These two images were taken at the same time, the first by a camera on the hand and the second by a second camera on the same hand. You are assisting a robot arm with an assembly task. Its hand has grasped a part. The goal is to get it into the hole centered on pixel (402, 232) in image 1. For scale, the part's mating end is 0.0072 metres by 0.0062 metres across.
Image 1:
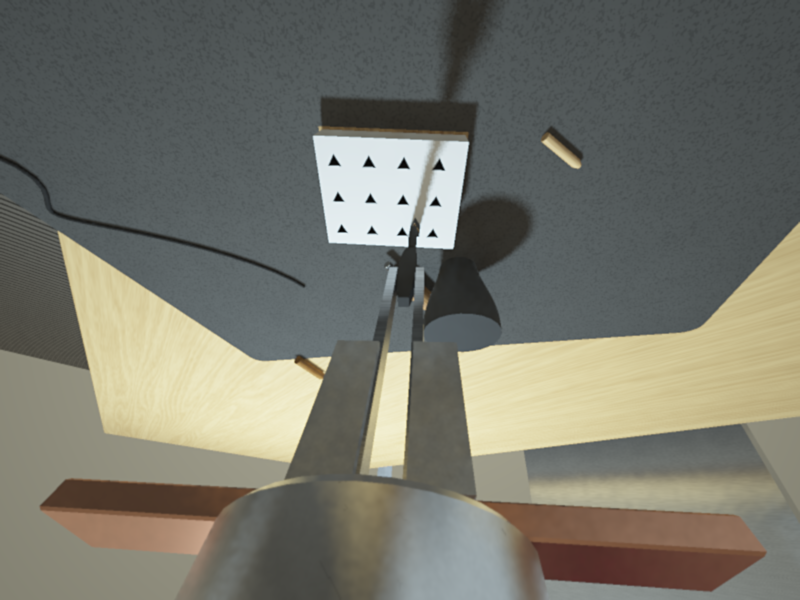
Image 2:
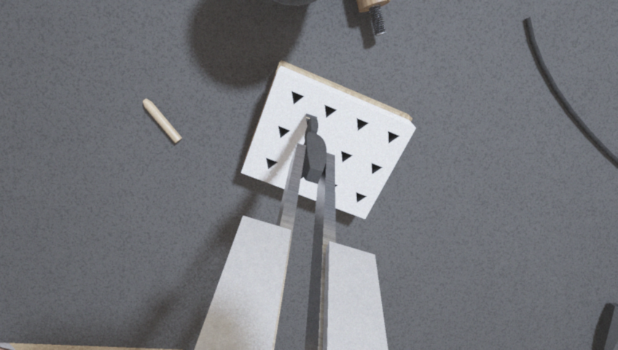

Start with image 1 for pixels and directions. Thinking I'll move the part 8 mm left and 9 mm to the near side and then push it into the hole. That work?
Not yet. That move goes the wrong way. Tilt the part's rear end 2° right, pivoting on its leading end. Twist it 4° clockwise, as seen from its rear end. Move the part 8 mm left and 9 mm to the far side. Then slide it straight in.
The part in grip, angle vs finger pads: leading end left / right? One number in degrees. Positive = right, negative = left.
2
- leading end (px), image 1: (415, 222)
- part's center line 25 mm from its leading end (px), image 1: (412, 240)
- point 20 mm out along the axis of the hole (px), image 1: (400, 247)
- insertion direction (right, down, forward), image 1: [0.06, -0.63, 0.78]
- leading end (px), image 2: (310, 117)
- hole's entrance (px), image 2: (329, 110)
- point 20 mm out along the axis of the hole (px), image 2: (330, 119)
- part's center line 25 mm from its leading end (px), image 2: (311, 130)
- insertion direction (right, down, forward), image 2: [0.02, -0.41, 0.91]
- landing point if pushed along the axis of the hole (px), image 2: (310, 117)
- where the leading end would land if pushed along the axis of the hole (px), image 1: (415, 222)
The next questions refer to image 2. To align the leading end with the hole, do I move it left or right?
right
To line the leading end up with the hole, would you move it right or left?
right
